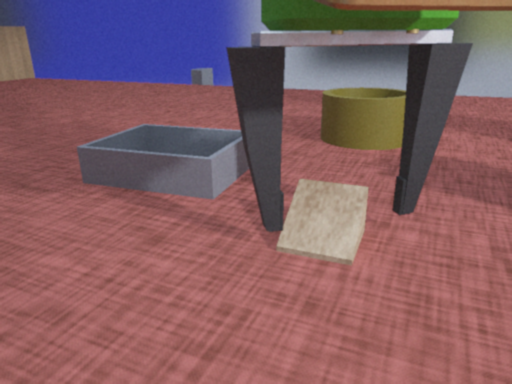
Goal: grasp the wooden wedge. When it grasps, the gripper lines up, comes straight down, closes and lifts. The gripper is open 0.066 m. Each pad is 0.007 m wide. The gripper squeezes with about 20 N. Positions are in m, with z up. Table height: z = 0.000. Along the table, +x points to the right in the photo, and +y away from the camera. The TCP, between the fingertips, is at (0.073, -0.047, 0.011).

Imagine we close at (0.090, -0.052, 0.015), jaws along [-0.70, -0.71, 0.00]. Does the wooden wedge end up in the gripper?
No.
